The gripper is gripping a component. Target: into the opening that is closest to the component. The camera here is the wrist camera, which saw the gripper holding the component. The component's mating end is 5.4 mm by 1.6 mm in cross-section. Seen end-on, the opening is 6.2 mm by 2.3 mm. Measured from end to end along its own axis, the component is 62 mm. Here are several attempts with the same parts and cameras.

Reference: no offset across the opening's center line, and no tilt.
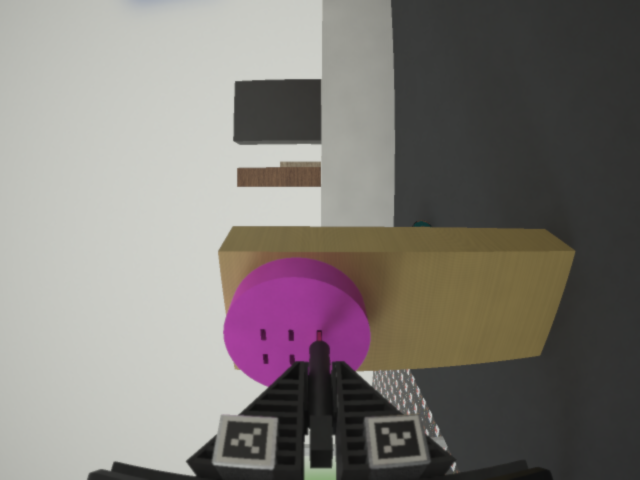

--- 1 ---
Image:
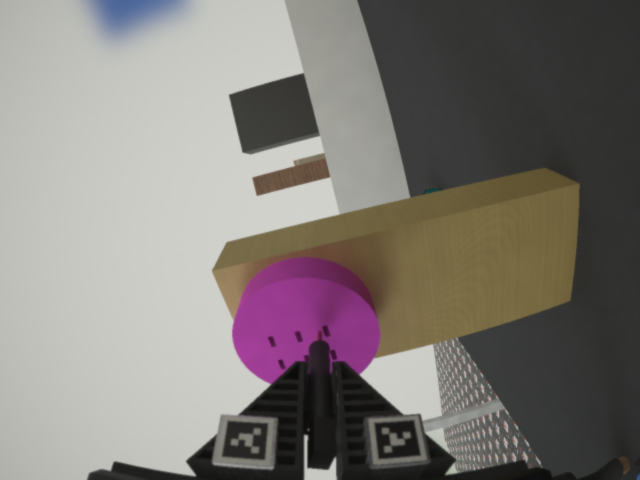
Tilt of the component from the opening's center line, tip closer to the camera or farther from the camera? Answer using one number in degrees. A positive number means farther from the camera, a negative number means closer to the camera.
0
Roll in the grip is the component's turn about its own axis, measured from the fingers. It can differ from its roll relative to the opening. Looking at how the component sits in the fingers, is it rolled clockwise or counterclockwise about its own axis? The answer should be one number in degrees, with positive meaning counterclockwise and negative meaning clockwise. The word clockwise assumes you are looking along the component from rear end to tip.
-12
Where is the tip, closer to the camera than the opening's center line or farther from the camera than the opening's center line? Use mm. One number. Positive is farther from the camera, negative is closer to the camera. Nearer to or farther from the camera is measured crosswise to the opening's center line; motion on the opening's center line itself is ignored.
+2
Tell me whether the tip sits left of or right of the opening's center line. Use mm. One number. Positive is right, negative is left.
-3
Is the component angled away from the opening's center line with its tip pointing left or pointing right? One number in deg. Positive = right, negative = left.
0
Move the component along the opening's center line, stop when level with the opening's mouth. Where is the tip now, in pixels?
(318, 335)
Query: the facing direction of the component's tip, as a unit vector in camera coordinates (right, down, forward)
[-0.02, -0.40, 0.91]
